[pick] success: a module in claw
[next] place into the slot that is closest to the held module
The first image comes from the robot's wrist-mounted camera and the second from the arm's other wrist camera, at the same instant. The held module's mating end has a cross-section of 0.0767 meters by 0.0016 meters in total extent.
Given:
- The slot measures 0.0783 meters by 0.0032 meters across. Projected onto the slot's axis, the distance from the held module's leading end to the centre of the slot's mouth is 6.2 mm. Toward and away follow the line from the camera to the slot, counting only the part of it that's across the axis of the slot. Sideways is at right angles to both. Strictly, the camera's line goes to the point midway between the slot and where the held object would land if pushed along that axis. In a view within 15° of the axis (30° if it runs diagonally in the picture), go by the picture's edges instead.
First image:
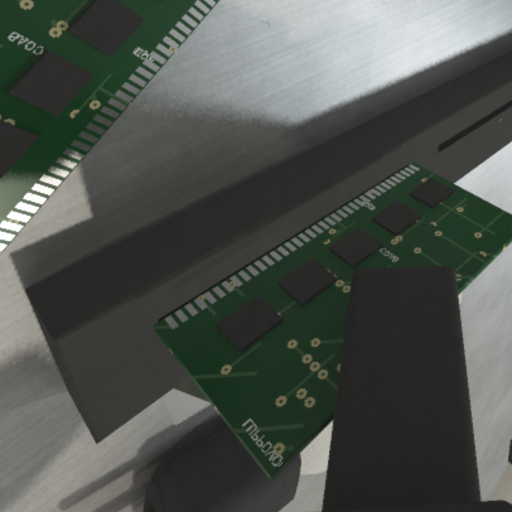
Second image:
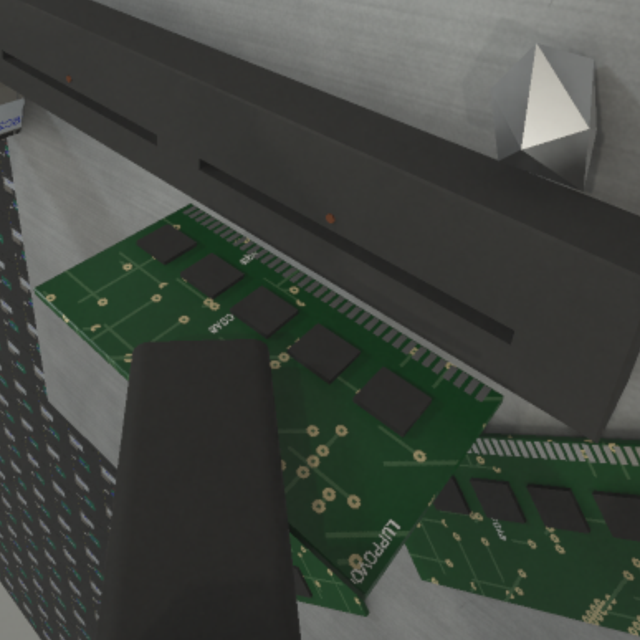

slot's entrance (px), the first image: (308, 230)
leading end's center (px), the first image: (311, 228)
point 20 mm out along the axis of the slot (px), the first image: (358, 269)
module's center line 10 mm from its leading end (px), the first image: (336, 247)
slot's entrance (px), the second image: (328, 236)
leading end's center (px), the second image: (320, 285)
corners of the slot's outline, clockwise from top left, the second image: (199, 158), (513, 330), (509, 344), (199, 169)
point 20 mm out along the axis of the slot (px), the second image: (264, 281)
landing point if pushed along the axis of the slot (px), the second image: (338, 271)
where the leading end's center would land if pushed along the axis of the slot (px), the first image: (296, 217)

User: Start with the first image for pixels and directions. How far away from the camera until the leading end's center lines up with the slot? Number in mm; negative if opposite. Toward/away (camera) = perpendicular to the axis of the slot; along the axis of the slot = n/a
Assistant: 7.8

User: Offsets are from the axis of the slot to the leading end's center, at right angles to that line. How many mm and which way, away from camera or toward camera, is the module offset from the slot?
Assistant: 7.8 mm toward the camera.

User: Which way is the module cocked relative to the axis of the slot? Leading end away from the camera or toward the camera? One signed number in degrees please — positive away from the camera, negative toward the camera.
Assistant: 1

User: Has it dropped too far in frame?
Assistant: No

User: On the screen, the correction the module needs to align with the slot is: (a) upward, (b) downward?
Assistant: (b) downward

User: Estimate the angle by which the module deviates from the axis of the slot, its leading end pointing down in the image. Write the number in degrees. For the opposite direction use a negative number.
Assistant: 1

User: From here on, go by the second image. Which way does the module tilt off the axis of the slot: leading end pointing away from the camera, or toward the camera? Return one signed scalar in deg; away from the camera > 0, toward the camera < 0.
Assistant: -1

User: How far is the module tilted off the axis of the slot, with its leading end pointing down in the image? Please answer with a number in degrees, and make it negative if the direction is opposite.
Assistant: -1
